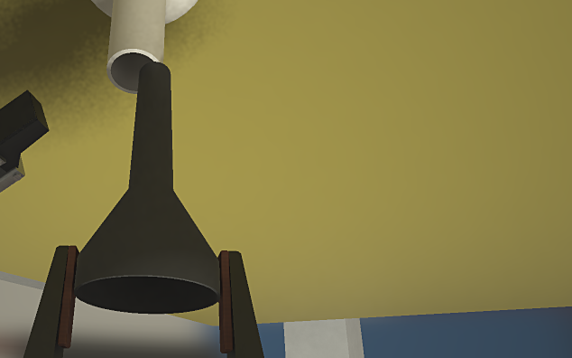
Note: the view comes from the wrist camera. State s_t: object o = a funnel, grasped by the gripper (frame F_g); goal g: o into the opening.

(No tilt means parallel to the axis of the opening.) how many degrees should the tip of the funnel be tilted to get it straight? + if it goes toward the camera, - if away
+3°

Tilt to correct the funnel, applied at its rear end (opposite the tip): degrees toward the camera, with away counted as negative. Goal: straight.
-3°

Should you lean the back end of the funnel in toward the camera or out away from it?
away

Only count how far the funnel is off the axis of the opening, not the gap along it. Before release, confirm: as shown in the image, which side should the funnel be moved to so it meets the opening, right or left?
Left

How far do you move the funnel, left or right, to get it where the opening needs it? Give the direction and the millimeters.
7.5 mm left
